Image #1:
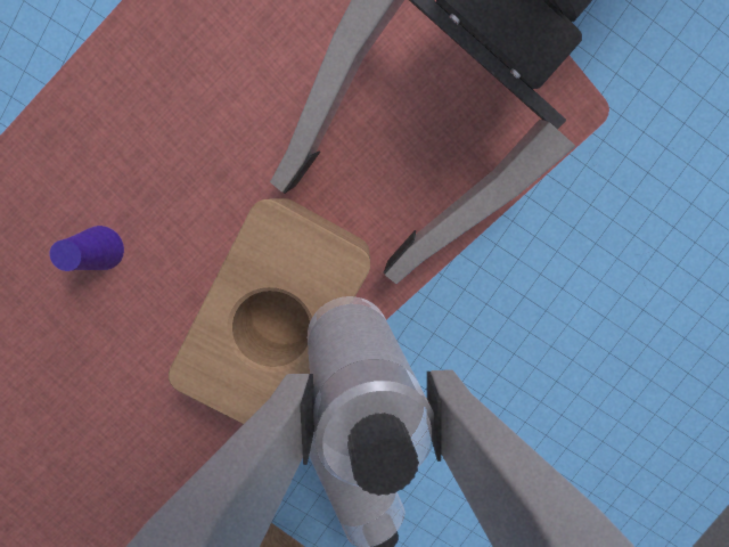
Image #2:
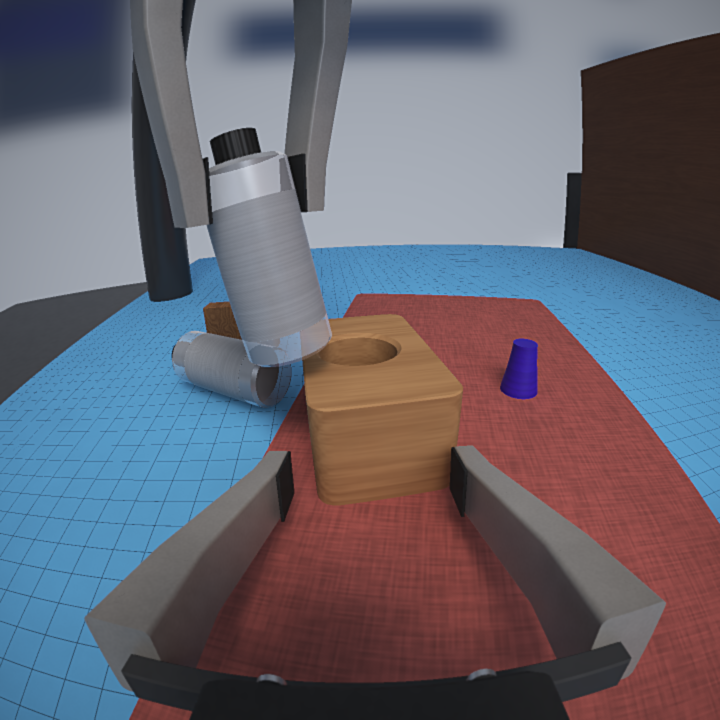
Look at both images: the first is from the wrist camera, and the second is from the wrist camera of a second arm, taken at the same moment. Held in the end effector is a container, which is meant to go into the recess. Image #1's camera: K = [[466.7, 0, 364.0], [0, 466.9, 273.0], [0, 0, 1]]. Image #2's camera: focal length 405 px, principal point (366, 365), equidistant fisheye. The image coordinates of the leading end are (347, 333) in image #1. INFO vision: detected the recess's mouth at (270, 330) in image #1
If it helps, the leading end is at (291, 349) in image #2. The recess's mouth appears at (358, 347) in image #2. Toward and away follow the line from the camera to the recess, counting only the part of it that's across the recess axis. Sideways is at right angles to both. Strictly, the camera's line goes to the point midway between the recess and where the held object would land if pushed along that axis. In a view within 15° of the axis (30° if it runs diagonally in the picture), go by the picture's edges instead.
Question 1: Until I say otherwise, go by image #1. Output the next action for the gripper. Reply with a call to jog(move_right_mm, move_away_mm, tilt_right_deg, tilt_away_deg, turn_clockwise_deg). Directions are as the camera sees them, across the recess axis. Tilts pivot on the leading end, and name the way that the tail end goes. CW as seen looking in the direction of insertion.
jog(-33.5, 16.0, -11, -3, 0)
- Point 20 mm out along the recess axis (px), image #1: (261, 343)
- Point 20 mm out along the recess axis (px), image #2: (356, 307)
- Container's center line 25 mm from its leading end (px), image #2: (274, 293)
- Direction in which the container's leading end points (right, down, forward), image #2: [0.21, 0.89, 0.41]
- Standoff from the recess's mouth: 10.2 mm
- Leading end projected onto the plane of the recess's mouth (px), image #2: (293, 371)
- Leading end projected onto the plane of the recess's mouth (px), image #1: (348, 326)
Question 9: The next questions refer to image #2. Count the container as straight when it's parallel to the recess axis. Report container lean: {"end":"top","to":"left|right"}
{"end":"top","to":"left"}
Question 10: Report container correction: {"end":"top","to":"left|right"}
{"end":"top","to":"right"}
